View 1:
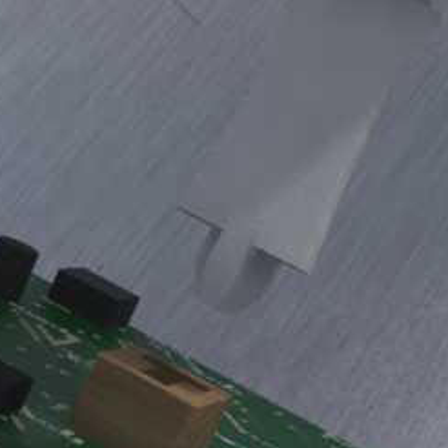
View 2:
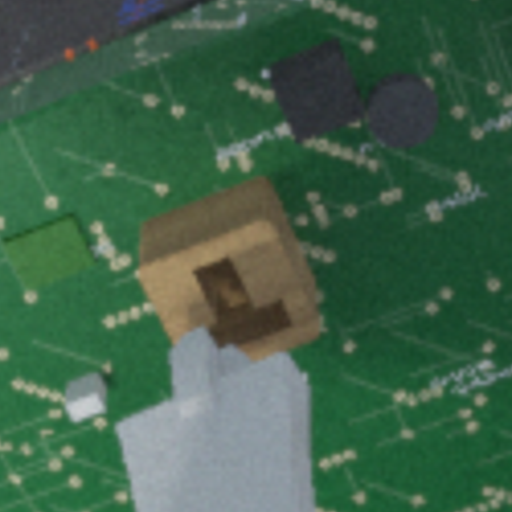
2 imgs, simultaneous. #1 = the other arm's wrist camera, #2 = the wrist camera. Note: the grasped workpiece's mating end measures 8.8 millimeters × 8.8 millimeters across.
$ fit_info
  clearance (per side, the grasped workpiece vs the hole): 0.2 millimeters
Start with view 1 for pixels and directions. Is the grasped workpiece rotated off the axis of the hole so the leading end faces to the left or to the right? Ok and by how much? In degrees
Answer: left, 3°
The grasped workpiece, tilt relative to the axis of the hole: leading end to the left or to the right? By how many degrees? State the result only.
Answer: left, 3°
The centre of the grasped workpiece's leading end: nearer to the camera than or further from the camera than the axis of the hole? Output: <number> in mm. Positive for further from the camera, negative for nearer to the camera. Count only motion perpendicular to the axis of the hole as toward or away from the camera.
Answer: -2
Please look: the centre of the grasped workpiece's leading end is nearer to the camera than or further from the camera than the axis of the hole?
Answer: nearer
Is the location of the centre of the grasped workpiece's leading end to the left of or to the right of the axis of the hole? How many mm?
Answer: right, 1 mm
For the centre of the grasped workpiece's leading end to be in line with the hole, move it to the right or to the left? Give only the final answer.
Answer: left
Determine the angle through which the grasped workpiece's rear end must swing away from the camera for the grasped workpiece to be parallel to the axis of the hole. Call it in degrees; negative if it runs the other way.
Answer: -10
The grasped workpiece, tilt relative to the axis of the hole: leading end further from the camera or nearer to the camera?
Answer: nearer
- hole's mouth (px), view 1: (166, 375)
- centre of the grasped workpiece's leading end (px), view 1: (209, 306)
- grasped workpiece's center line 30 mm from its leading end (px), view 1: (330, 71)
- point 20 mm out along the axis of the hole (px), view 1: (237, 221)
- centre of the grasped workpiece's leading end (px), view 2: (205, 347)
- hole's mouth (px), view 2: (230, 303)
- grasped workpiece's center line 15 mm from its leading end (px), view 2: (219, 459)
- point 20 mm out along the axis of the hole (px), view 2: (232, 415)
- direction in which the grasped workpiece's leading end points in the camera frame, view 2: [-0.12, -0.74, 0.66]
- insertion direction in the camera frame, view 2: [-0.04, -0.62, 0.78]
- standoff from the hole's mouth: 10 mm
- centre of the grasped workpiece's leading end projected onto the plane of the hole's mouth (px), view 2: (205, 293)
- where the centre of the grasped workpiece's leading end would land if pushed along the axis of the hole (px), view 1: (173, 383)
